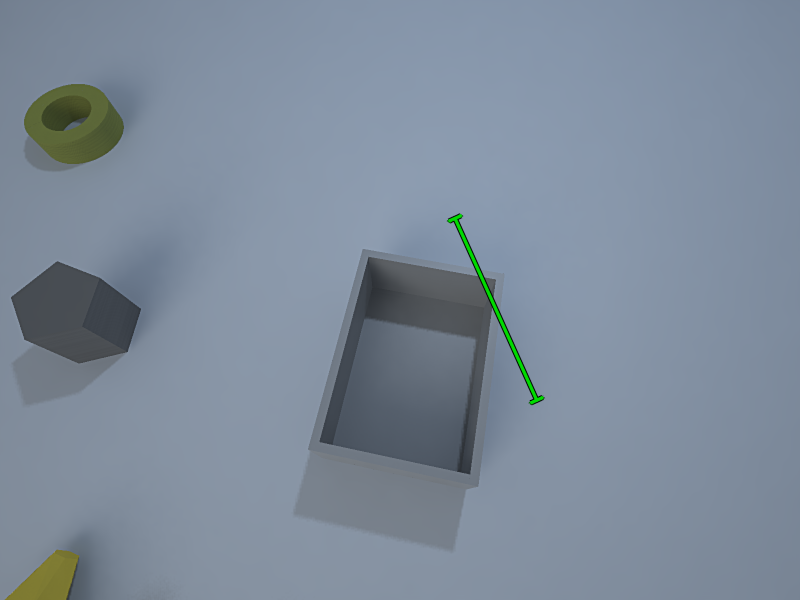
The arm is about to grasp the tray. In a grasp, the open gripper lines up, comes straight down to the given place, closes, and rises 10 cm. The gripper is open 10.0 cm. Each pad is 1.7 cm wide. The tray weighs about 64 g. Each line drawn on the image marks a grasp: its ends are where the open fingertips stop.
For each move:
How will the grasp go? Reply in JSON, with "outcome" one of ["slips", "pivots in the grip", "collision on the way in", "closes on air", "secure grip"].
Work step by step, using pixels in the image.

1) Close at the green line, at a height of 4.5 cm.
Open fingertips: (455, 218) and (536, 400)
Way in: clear.
Between the pads: nothing. They close 0.6 cm short of it.
Answer: {"outcome": "closes on air"}
